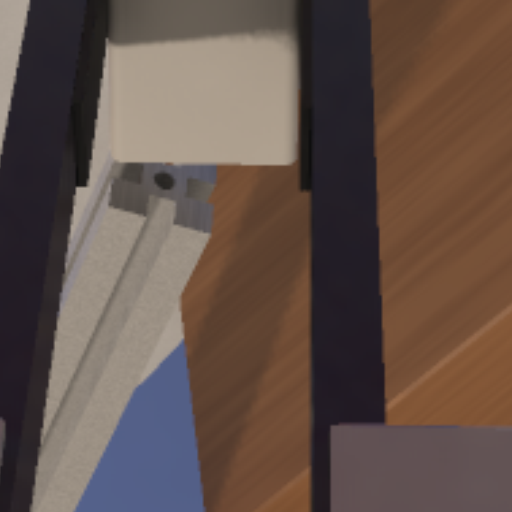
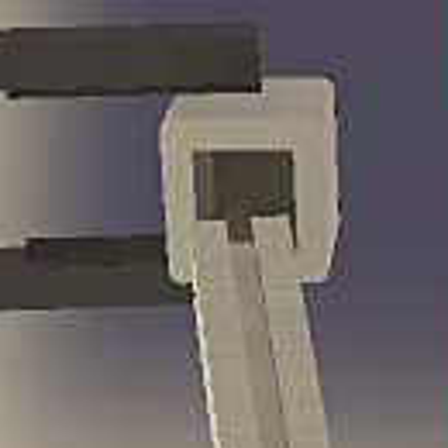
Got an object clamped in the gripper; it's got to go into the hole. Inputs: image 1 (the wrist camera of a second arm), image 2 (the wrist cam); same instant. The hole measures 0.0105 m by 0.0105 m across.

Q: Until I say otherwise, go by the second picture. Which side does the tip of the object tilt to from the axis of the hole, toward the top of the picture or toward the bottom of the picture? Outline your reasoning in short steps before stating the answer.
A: Tip at (241,262)
20 mm back along its center line: (259,379)
If it were straight, that would be at (223,316)
The difference has a component of 66.5 px toward the bottom of the picture
At about 10.36 px/mm, that's 66.5 / 10.36 = 6.4 mm
Its back end leans asin(6.4 / 20) = 19° that way, so its tip points toward the top of the picture
Answer: up

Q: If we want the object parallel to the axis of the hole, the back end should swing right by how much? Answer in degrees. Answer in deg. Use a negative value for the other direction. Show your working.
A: Tip at (241,262)
20 mm back along its center line: (259,379)
If it were straight, that would be at (223,316)
The difference has a component of 32.0 px right
At about 10.46 px/mm, that's 32.0 / 10.46 = 3.1 mm
Its back end leans asin(3.1 / 20) = 9° that way, so its tip points left
Answer: -9

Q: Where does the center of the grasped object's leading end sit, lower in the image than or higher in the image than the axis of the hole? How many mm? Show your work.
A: Tip at (241,262), hole at (245,202)
Gap along the axis ≈ 8.4 mm
Pushed straight in, it lands at (248,241)
Its miss has a component of 39.2 px toward the bottom of the picture
Scale that way ≈ 9.77 px/mm
Offset = 39.2 / 9.77 = 4.0 mm
Answer: 4.0 mm lower
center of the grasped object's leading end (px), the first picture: (164,180)
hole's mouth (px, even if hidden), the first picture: (207,108)
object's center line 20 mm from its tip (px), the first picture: (103,312)
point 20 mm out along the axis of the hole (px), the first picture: (206,278)
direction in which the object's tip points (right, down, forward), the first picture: [0.34, -0.77, -0.54]
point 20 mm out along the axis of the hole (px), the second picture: (227,251)
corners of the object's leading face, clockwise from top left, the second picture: (188,222), (288,215), (292,300), (195,307)
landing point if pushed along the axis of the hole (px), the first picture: (164,107)
